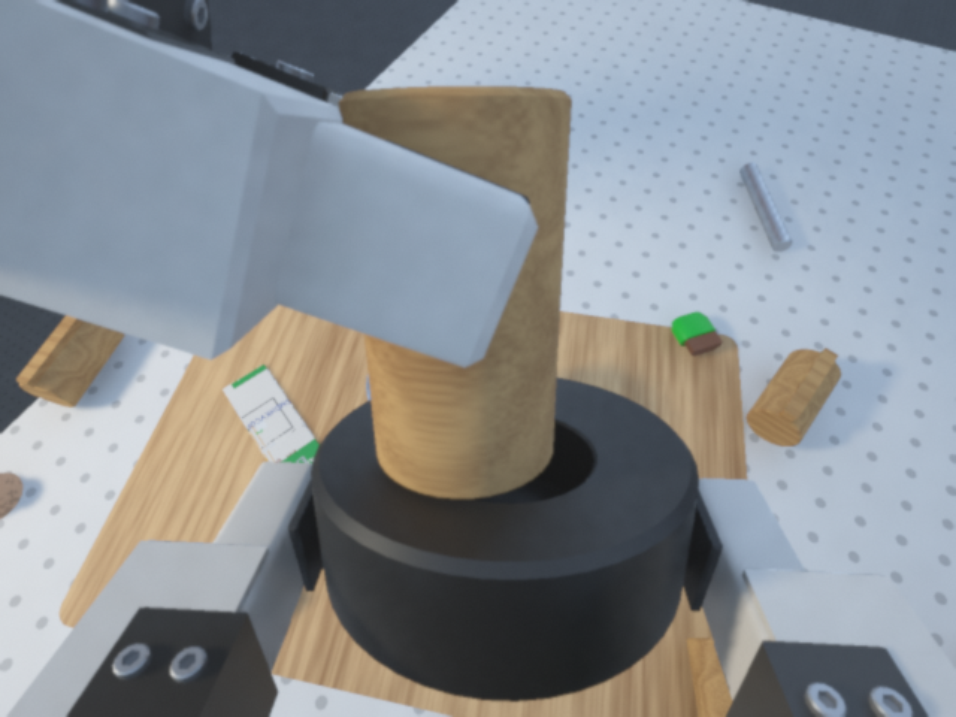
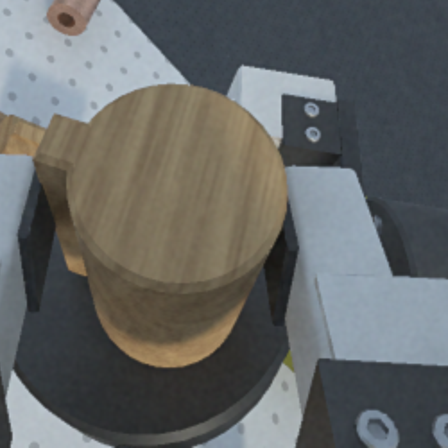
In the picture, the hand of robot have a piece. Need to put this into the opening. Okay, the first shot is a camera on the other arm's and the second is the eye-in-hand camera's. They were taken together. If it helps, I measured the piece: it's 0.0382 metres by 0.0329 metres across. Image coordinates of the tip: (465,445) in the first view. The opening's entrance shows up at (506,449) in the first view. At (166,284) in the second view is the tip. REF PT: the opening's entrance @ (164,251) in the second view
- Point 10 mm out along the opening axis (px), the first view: (506,402)
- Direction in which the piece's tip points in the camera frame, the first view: [0.01, 0.91, 0.41]
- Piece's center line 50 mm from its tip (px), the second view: (174,198)
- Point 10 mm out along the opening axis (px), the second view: (162,236)
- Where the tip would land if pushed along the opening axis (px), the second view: (166,286)
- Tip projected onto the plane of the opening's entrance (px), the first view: (465,451)
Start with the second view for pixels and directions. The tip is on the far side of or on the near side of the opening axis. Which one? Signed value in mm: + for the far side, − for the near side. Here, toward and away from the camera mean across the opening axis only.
-7.8
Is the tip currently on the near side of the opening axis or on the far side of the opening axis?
Near side
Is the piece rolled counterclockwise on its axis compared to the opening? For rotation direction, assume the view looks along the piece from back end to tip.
No
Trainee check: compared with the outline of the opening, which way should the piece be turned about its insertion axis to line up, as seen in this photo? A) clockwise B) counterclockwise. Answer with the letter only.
B
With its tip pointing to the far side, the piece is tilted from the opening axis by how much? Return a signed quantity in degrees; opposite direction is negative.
1
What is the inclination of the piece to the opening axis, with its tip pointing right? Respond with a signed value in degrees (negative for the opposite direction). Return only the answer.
-4
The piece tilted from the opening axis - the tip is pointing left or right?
Left
